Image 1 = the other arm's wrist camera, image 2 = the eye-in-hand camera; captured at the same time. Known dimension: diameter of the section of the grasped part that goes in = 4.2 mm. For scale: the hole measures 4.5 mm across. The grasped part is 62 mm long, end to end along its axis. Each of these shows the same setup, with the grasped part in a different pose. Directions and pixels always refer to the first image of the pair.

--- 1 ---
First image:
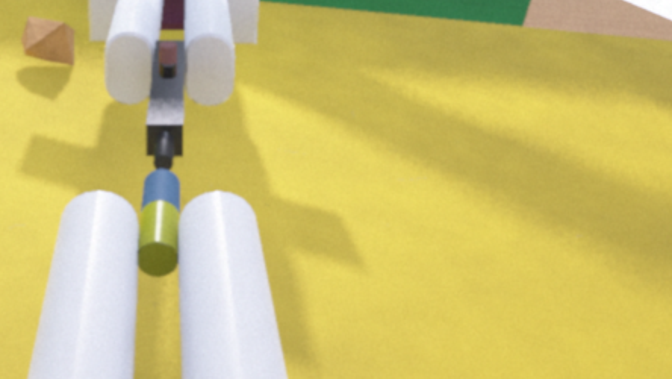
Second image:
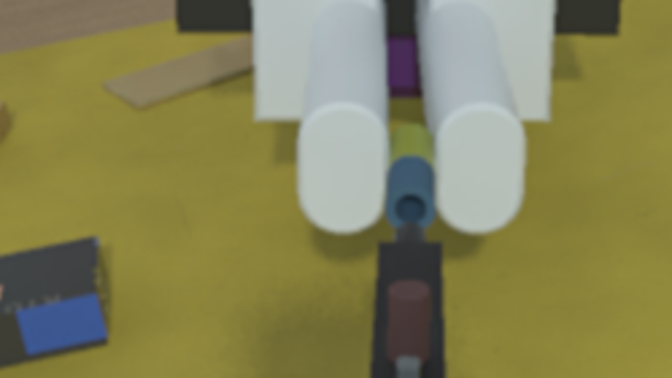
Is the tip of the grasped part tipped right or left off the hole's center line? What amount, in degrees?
0 degrees
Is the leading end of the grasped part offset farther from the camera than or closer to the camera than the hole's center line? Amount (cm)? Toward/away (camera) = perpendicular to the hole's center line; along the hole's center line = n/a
0.0 cm

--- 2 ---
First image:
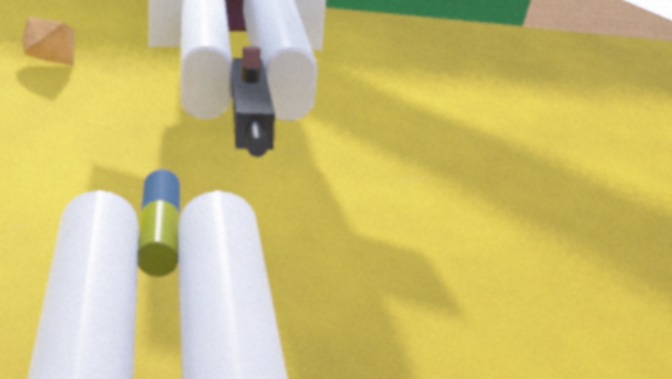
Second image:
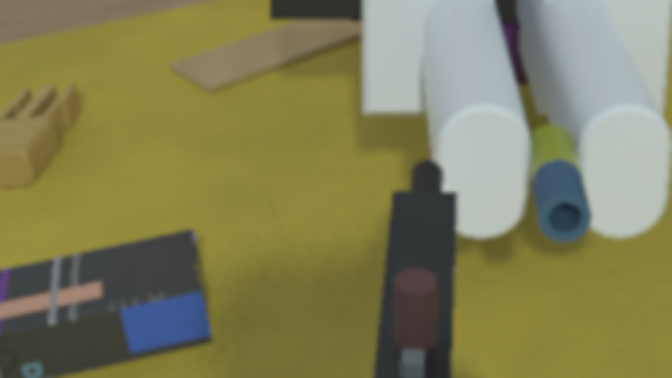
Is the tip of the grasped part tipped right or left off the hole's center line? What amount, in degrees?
2 degrees left
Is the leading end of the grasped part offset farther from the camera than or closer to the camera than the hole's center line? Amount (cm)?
0.6 cm closer

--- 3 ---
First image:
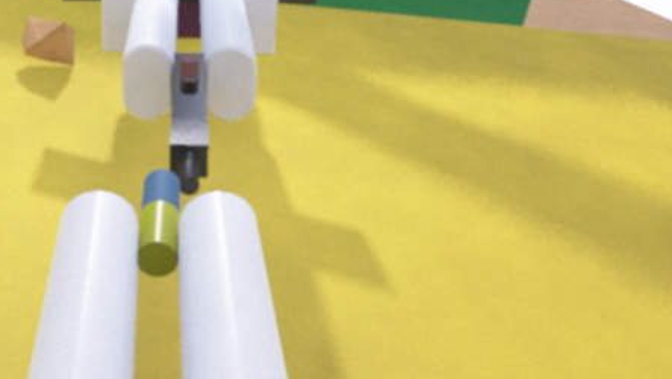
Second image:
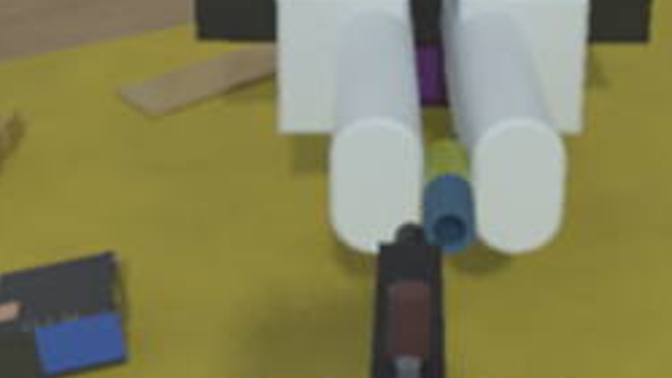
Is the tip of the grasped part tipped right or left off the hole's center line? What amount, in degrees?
0 degrees
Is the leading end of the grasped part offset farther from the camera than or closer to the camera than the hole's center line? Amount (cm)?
0.1 cm farther

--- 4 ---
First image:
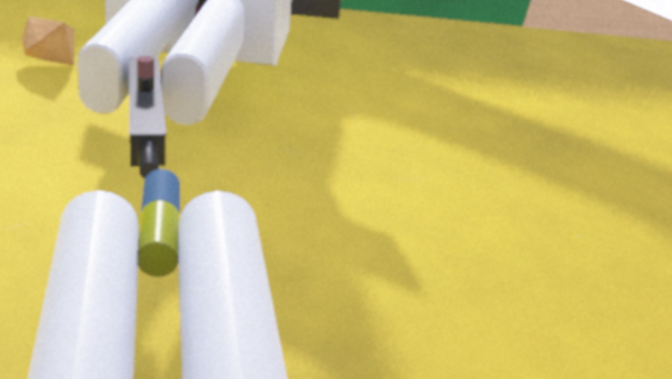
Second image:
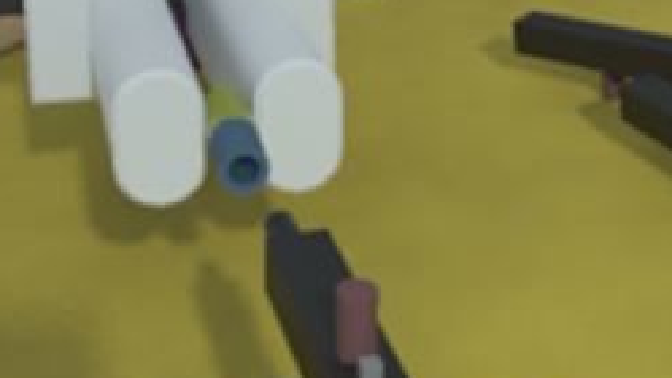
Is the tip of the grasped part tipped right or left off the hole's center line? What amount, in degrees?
4 degrees right
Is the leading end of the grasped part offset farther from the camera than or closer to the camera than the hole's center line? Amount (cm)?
0.3 cm farther

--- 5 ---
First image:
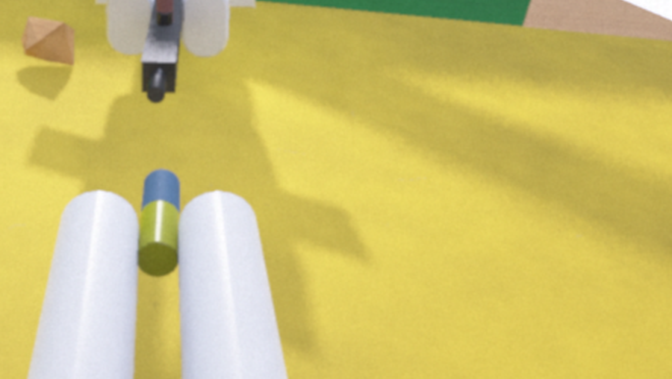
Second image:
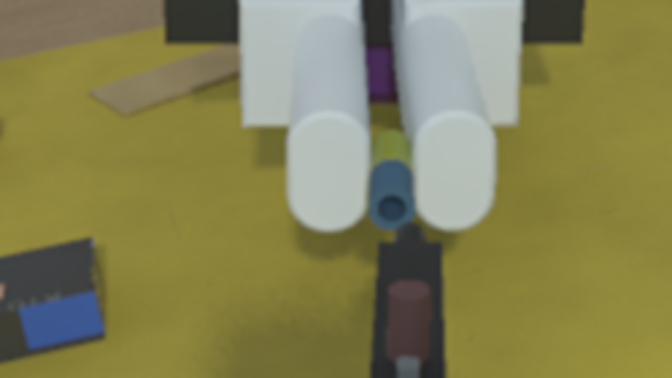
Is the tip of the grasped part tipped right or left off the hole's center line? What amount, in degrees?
1 degree left
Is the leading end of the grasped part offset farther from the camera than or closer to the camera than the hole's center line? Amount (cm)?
0.8 cm closer

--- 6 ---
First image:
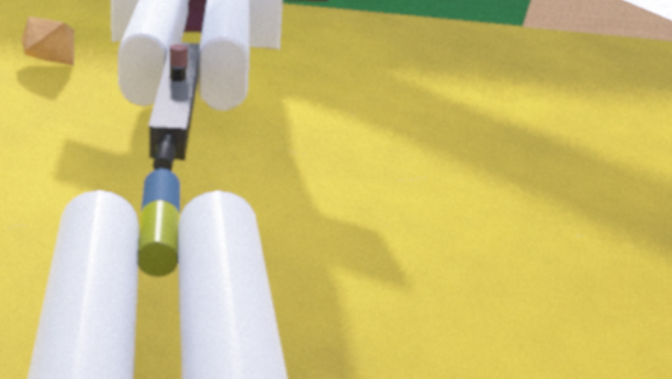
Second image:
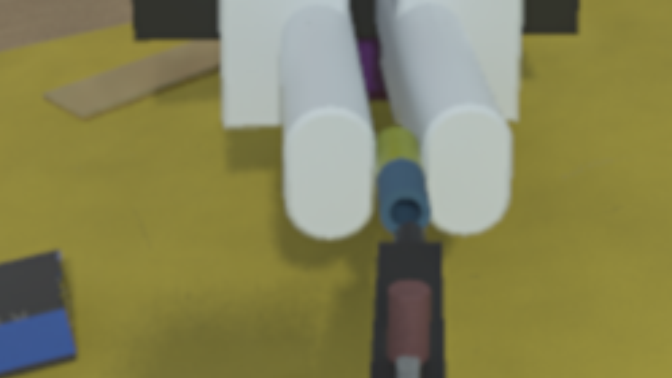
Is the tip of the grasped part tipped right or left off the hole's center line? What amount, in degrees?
4 degrees left
